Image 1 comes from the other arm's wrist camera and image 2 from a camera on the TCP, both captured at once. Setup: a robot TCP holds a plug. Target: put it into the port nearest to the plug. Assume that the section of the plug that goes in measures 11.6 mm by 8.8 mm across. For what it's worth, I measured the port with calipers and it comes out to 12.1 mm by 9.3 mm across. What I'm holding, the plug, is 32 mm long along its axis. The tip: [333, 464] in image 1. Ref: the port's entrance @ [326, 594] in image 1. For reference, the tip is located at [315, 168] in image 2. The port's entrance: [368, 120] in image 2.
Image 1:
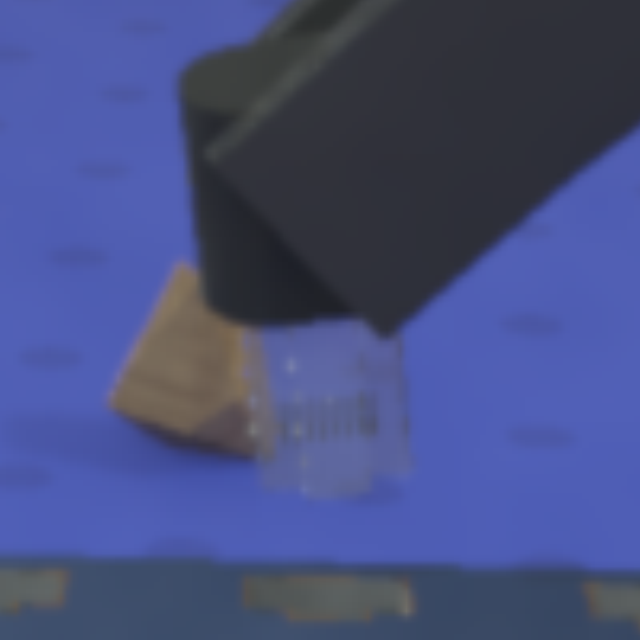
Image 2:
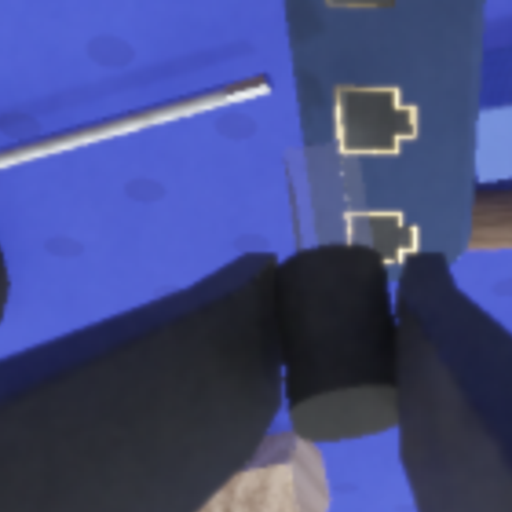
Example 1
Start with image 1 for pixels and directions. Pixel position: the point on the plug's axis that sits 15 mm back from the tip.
[317, 288]
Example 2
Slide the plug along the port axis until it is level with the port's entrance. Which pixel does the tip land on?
[329, 568]
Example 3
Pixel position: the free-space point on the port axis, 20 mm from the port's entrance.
[338, 339]
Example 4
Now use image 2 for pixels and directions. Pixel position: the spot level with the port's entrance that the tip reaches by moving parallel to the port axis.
[321, 117]
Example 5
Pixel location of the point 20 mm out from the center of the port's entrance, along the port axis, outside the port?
[358, 247]
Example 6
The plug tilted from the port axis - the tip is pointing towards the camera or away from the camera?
towards
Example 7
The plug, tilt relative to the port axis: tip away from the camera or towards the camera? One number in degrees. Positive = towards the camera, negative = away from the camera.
+6
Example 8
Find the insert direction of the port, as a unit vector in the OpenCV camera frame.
[-0.01, -0.79, 0.61]
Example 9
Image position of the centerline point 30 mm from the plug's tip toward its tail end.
[348, 396]
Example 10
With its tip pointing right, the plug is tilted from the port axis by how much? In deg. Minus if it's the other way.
-12
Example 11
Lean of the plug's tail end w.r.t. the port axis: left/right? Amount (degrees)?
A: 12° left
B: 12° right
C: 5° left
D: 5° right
B
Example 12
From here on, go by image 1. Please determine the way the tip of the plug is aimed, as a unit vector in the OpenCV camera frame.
[0.12, 0.81, 0.57]
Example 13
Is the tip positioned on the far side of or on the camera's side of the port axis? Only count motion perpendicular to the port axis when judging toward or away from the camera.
far side
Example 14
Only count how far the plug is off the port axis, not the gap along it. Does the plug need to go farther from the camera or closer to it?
Closer to the camera, by 6.0 mm.
